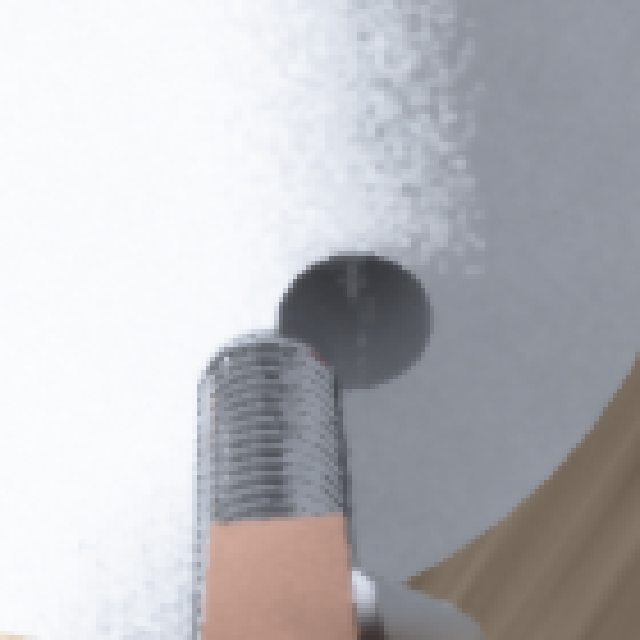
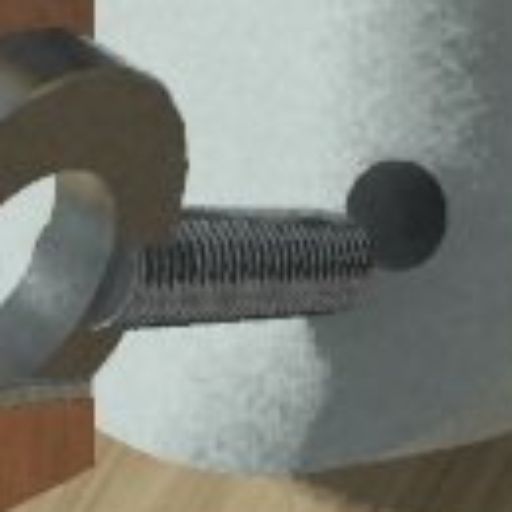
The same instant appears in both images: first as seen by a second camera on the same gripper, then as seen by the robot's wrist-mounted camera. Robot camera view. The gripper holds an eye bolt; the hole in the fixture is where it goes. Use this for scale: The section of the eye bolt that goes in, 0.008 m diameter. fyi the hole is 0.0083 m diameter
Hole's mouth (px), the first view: (354, 322)
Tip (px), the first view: (269, 395)
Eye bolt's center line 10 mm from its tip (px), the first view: (273, 497)
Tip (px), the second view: (328, 261)
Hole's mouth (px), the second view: (395, 215)
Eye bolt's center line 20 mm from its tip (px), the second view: (186, 265)
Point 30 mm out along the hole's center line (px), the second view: (195, 204)
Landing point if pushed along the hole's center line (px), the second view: (333, 261)
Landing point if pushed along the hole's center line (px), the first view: (268, 387)

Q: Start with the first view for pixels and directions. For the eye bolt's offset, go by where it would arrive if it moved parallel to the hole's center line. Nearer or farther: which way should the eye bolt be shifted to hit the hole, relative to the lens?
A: Nearer

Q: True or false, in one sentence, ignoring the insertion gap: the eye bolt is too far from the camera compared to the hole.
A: True, it is too far from the camera.

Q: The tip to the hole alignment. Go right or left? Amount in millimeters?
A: 5.0 mm right

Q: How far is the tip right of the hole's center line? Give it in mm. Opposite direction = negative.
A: -5.0

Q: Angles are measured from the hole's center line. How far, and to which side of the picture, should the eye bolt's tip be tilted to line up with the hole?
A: 2° to the left

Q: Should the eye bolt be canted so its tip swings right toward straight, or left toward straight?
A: Left

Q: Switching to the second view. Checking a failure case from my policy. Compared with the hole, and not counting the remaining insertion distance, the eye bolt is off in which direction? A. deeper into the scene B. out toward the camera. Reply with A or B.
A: A
